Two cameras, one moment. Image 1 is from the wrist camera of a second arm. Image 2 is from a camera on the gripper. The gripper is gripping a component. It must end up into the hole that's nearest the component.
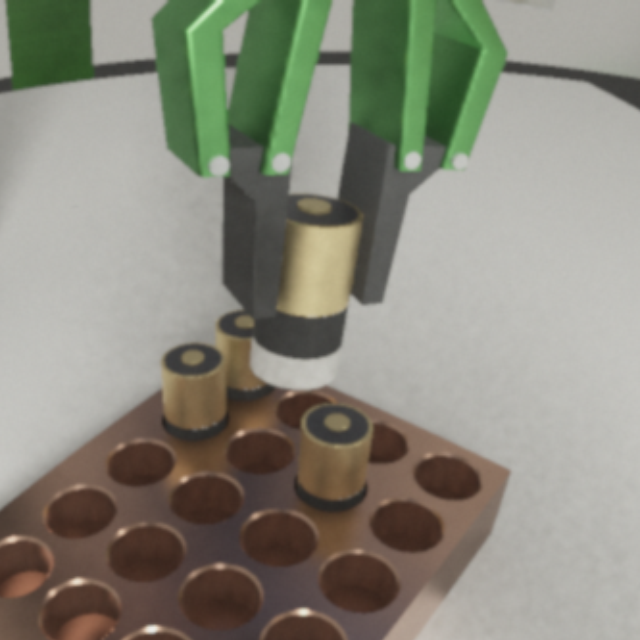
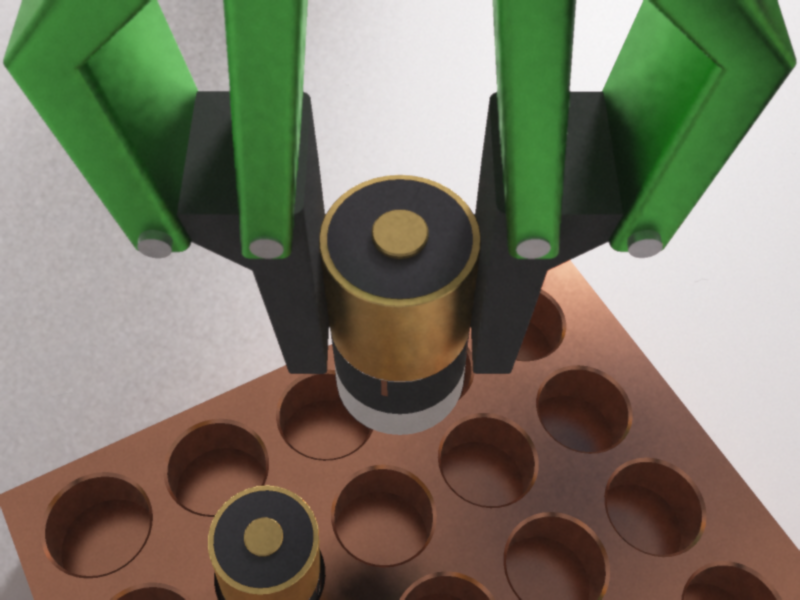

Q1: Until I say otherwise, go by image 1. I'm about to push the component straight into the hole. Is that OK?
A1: No. Swing the component's top 3.2 deg left and 2.7 deg closer to the camera, pivoting on its leading end. Move the component 2.1 mm left and 1.9 mm farther from the camera. Then slide it straight in.

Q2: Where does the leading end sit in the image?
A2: (294, 366)

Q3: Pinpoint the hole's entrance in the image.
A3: (279, 537)

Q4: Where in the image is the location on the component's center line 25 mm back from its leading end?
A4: (303, 291)

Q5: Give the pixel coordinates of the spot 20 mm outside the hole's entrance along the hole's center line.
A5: (280, 497)

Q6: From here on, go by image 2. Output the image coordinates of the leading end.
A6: (399, 377)

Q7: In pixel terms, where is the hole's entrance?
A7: (383, 514)

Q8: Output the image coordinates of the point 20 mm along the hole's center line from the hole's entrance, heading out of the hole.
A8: (388, 488)

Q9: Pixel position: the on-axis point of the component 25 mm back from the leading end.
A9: (399, 315)

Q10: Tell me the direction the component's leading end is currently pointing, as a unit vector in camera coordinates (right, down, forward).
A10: [0.00, 0.52, 0.85]

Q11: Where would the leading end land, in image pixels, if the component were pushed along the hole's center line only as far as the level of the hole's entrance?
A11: (380, 505)

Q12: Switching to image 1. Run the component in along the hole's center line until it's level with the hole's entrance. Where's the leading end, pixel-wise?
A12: (284, 541)

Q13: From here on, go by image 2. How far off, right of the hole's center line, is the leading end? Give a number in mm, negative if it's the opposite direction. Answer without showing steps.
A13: -1.4

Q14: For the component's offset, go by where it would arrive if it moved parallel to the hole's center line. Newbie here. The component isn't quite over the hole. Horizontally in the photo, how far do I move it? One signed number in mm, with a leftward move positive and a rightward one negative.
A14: -1.4 mm
